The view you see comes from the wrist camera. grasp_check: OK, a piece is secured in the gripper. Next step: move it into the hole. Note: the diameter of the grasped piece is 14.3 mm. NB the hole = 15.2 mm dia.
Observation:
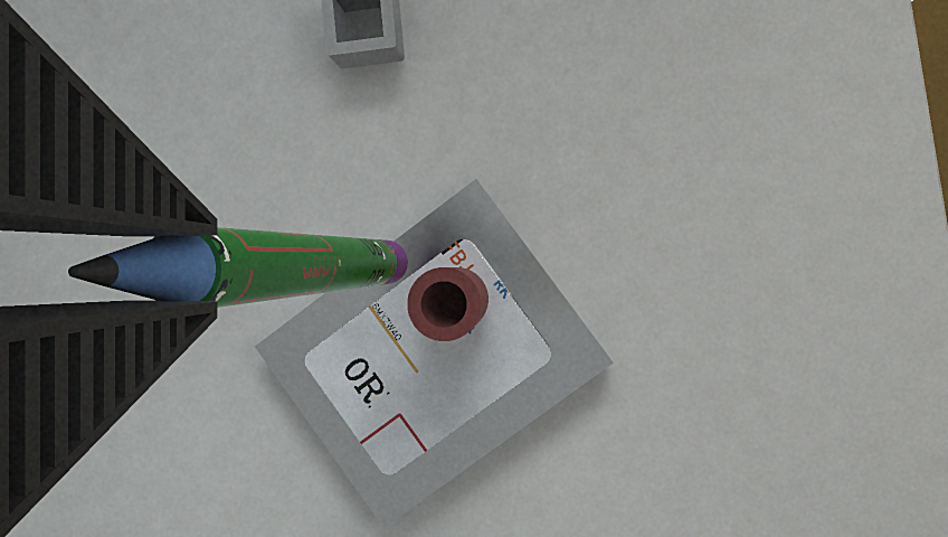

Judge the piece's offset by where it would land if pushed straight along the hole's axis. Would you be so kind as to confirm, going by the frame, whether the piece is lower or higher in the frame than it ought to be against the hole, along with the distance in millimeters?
Higher, 13.8 mm
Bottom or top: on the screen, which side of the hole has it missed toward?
top
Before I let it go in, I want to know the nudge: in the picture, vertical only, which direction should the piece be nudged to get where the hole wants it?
Down
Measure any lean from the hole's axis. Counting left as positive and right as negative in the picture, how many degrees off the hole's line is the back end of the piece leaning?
5.2°
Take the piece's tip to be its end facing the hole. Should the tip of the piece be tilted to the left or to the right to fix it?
The tip should be tilted to the left.
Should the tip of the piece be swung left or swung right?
It should be swung left.
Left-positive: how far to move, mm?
-18.4 mm
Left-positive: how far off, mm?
18.4 mm
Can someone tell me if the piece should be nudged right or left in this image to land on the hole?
It should be nudged right.
